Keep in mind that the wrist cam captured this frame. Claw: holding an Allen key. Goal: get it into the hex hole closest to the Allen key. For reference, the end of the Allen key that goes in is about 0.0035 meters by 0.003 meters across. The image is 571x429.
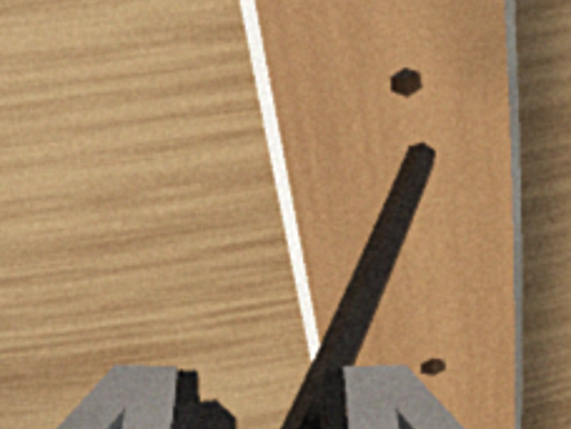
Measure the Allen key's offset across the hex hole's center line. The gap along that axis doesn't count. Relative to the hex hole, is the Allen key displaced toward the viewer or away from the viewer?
Away from the viewer

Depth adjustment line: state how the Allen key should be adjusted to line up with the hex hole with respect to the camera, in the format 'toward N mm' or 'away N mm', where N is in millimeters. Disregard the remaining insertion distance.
toward 2 mm

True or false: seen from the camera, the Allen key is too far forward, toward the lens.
False

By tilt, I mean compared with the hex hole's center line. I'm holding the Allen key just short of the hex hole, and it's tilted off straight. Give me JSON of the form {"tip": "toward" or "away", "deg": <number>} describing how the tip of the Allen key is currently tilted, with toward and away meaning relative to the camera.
{"tip": "away", "deg": 9}

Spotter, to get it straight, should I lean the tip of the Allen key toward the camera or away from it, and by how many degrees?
Toward the camera, 9°

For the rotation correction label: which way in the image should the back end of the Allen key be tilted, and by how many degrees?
Right, 18°

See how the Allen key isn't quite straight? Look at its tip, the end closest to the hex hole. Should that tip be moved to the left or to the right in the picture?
Left

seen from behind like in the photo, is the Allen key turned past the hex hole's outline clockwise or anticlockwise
clockwise
